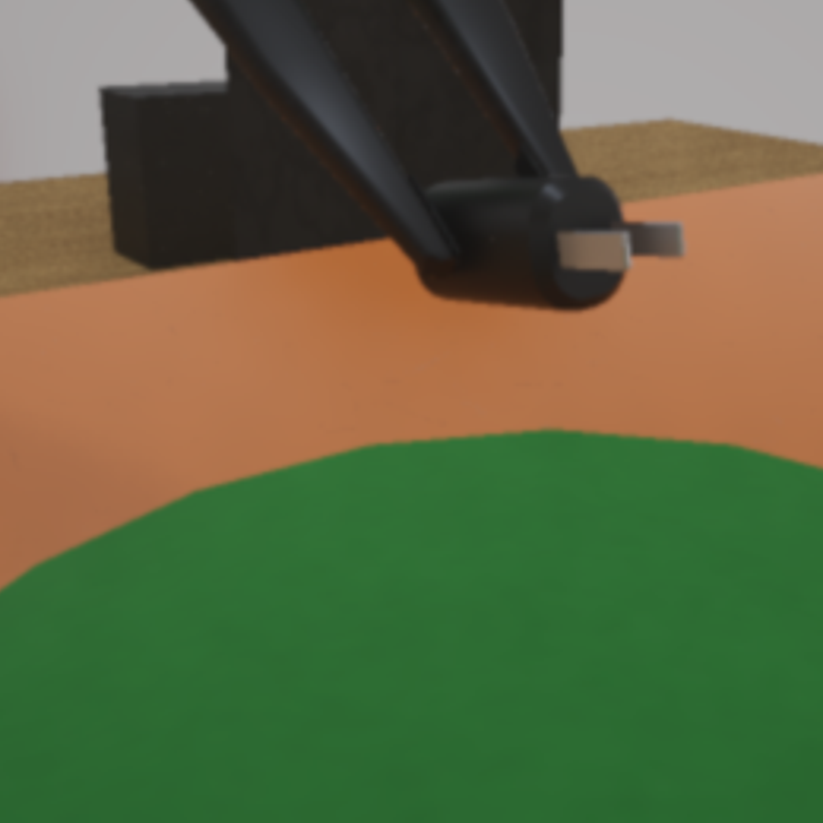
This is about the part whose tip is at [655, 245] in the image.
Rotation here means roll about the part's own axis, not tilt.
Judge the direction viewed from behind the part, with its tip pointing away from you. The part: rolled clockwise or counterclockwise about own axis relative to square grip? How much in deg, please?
Counterclockwise, 6.2 deg

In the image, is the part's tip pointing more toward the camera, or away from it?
Toward
